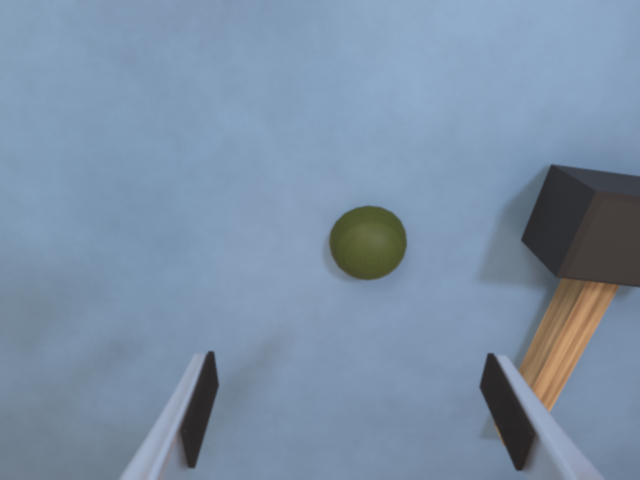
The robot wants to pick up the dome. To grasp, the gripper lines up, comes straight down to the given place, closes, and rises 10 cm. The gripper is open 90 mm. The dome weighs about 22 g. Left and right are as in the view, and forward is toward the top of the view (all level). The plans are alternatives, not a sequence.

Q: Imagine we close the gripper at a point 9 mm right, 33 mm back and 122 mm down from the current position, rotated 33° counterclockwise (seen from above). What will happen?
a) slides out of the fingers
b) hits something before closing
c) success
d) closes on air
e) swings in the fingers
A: a

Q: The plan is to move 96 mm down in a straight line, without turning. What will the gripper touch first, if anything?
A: Nothing

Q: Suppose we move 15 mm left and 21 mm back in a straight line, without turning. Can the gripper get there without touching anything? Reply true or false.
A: true
